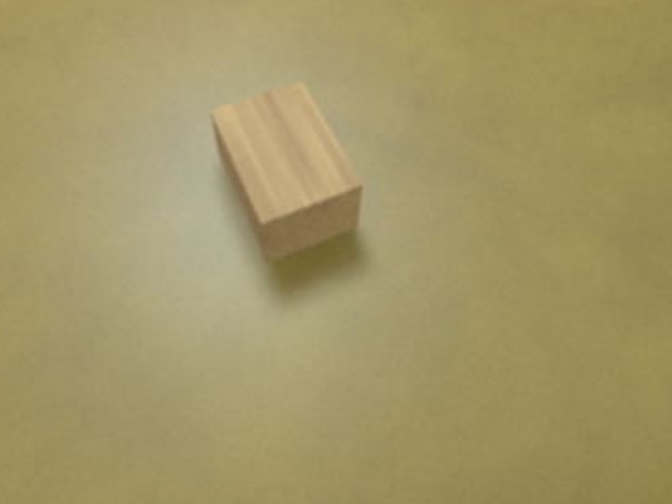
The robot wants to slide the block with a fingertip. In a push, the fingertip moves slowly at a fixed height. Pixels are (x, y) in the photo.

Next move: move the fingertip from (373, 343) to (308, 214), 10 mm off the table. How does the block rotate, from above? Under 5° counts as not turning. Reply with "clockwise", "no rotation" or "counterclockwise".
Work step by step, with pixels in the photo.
In the photo, it goes mostly up.
The center of mass is at (284, 168).
The push's line passes through the center of mass.
Pushing up, through the center of mass, slides it with almost no turn.
Answer: no rotation
